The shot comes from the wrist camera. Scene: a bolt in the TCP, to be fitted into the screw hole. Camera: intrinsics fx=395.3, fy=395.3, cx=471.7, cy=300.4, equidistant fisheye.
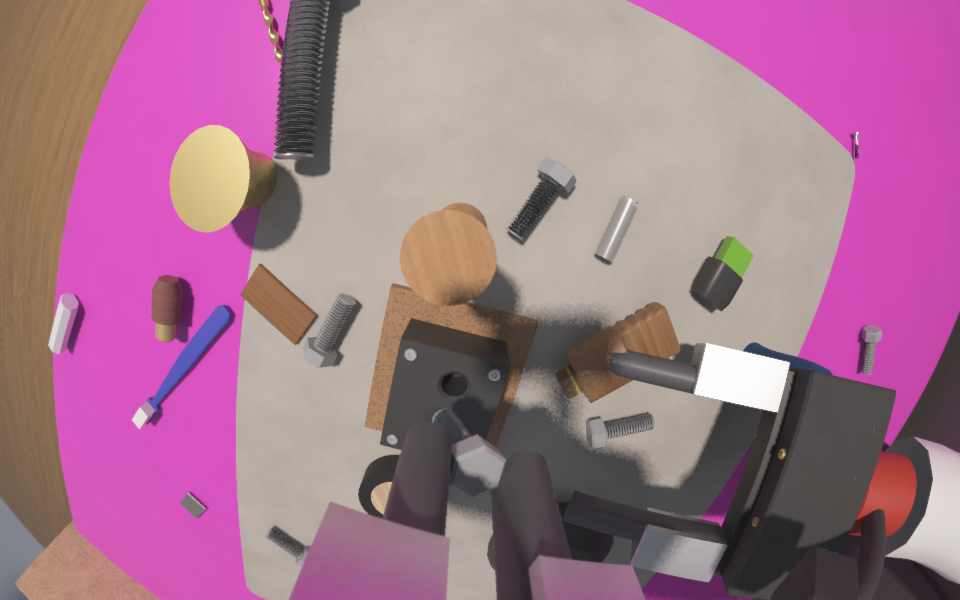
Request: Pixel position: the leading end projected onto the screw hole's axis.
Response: (450, 421)

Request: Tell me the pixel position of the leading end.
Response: (444, 420)

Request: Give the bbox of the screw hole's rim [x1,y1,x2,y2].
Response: [441, 374, 467, 398]

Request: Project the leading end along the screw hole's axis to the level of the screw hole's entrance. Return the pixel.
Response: (449, 385)

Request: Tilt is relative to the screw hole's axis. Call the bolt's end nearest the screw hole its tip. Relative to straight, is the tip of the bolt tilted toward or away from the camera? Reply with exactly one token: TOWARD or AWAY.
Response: AWAY

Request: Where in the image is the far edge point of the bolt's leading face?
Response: (444, 431)

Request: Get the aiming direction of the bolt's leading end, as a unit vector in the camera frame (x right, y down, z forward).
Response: [-0.31, -0.14, 0.94]

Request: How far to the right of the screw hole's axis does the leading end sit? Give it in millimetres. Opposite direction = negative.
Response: -2

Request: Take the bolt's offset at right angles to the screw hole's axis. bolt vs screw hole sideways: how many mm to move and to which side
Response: 2 mm, right

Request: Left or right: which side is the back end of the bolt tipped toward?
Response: Right

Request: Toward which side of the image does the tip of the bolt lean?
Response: Left

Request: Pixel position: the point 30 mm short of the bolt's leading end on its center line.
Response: (470, 461)

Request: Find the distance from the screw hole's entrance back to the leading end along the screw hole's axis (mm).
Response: 28 mm

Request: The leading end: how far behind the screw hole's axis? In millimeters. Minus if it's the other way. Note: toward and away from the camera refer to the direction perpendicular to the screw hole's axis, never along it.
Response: 0

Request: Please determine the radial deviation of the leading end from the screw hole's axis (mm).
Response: 2 mm
